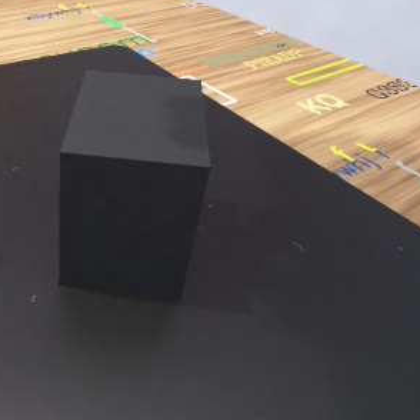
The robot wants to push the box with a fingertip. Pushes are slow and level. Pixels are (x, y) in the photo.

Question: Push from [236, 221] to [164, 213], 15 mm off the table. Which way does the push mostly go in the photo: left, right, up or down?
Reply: left

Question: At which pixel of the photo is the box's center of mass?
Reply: [131, 180]

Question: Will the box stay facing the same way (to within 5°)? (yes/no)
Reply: yes
